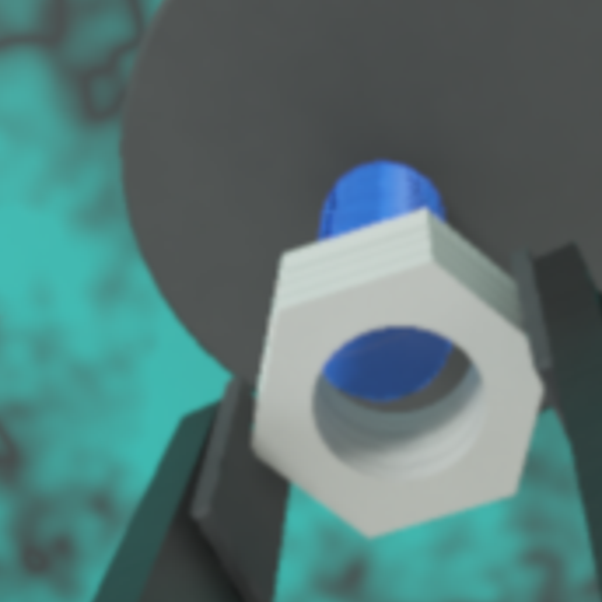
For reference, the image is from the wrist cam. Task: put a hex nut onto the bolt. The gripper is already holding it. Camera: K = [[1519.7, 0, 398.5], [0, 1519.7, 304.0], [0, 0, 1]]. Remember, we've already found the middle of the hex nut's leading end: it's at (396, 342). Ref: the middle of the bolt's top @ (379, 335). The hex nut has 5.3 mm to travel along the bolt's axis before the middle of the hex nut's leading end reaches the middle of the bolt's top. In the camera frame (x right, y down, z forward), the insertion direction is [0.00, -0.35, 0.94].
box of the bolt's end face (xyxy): [310, 270, 448, 398]
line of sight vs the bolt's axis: 22°
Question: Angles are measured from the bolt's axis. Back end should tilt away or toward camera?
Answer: toward
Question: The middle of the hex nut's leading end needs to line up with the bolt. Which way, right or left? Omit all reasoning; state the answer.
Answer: left
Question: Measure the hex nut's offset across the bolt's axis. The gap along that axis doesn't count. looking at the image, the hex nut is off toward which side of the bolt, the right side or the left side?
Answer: the right side
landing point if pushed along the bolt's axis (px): (396, 323)
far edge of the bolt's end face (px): (378, 398)
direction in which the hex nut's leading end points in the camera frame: [-0.02, -0.41, 0.91]
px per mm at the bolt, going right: 9.5
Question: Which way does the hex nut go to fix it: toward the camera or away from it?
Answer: Away from the camera, 1.4 mm.
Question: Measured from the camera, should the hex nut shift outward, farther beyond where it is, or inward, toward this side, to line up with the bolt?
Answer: Outward
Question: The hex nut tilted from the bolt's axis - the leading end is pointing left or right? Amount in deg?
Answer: left, 1°
